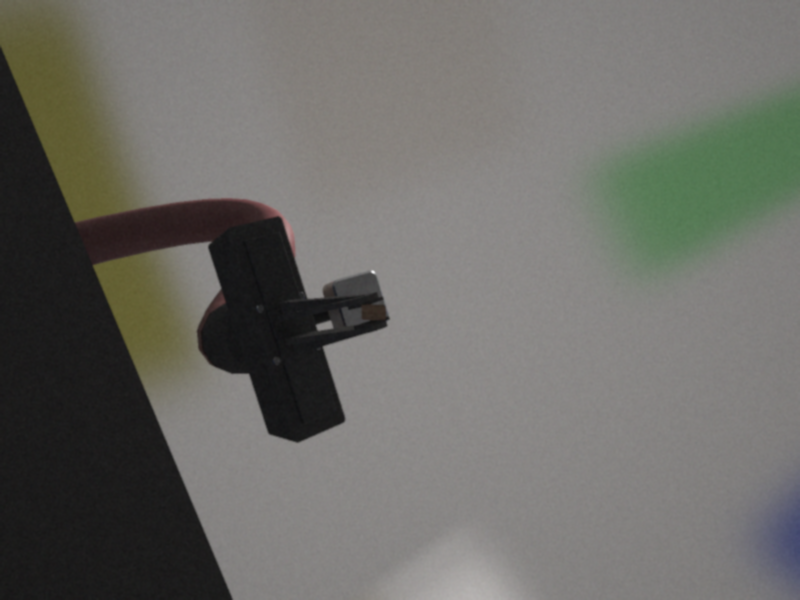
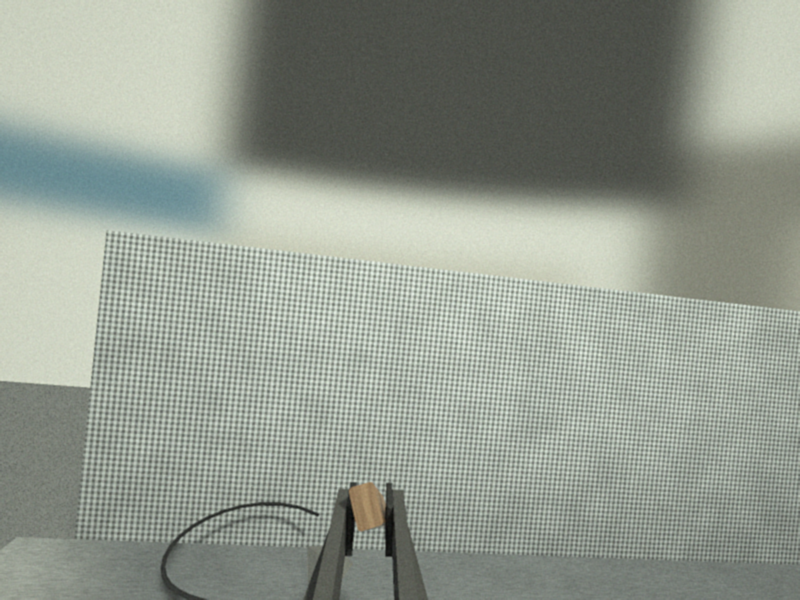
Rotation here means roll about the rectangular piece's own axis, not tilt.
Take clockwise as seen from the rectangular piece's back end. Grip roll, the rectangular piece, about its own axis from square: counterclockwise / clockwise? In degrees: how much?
counterclockwise, 17°
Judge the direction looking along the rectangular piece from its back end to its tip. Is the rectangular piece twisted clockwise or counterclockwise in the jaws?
counterclockwise
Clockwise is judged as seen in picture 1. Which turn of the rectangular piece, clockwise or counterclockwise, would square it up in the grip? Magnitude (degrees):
counterclockwise, 17°
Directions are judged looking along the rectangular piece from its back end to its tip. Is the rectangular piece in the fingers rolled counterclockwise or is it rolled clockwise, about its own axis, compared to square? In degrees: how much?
counterclockwise, 17°
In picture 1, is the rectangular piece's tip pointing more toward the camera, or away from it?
toward
